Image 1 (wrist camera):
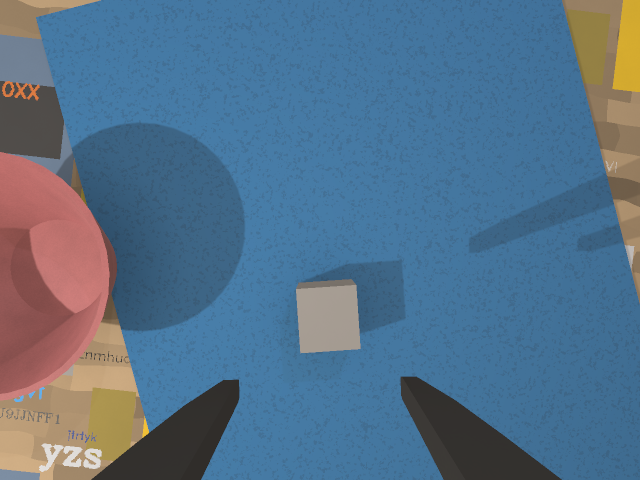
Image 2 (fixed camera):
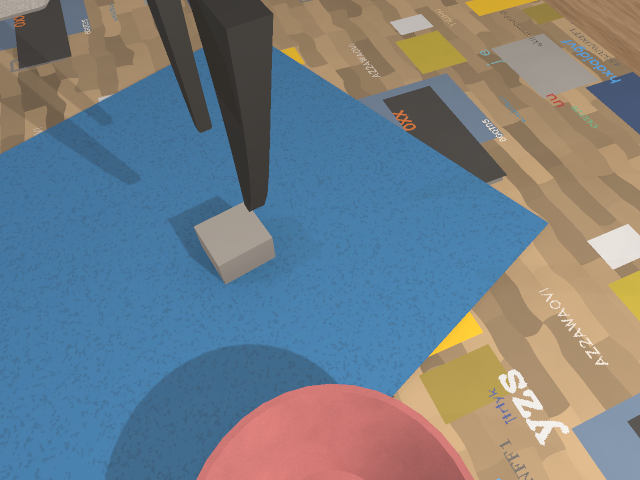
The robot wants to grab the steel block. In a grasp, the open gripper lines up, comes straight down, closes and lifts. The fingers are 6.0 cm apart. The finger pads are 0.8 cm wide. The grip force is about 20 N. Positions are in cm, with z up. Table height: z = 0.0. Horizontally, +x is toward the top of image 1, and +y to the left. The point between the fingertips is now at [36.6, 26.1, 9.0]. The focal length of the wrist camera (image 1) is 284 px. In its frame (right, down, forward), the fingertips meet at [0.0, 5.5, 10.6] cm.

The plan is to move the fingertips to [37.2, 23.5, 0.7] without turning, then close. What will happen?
A finger hits the steel block on the way in.

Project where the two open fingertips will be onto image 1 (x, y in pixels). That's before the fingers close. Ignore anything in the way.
[312, 313] and [403, 312]

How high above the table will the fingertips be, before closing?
0.7 cm

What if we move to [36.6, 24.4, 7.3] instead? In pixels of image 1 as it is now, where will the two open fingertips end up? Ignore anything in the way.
[288, 368] and [427, 365]

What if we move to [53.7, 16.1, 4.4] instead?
[450, 21] and [563, 20]

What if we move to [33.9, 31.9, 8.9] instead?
[85, 459] and [246, 456]

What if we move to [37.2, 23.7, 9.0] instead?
[304, 372] and [465, 369]
